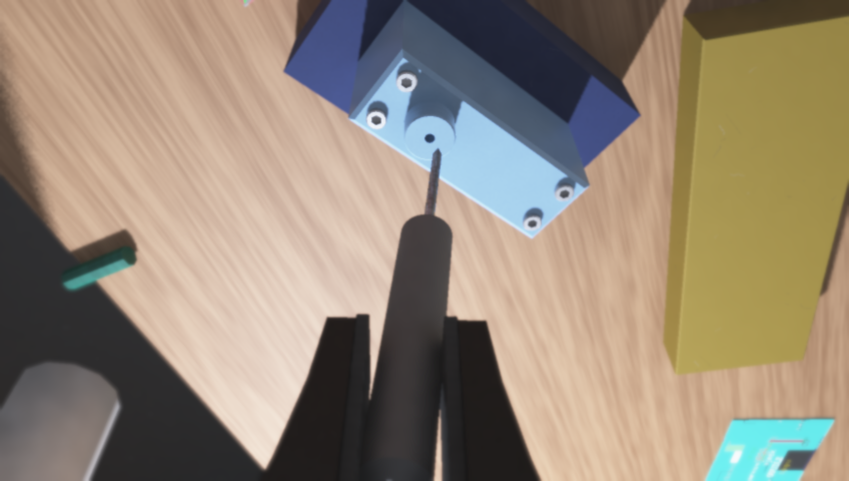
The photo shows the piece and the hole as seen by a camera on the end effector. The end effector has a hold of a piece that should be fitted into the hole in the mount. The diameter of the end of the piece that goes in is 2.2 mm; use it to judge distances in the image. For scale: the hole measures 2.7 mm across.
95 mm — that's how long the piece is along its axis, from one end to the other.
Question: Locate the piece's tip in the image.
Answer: (438, 148)
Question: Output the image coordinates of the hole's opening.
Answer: (429, 138)
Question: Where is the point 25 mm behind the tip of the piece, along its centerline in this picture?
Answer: (430, 203)
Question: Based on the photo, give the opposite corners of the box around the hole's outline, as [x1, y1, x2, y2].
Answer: [424, 133, 435, 143]
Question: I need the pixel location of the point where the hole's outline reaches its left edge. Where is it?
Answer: (424, 138)
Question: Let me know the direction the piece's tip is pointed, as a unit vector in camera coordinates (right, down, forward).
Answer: [0.08, -0.58, 0.81]
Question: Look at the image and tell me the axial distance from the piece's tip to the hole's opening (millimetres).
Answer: 10
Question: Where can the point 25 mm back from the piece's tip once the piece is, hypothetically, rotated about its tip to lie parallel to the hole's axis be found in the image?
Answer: (440, 208)
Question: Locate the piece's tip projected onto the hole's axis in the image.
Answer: (430, 158)
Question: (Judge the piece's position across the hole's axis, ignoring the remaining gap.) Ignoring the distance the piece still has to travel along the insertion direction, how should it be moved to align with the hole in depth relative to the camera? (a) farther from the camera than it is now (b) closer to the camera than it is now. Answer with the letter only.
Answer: a
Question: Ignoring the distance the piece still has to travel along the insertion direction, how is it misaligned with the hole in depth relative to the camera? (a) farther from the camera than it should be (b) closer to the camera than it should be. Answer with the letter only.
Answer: b
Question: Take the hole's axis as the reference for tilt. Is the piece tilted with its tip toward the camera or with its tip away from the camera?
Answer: It's tilted 3° with its tip away from the camera.
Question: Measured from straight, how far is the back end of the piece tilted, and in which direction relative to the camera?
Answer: 3°, toward the camera
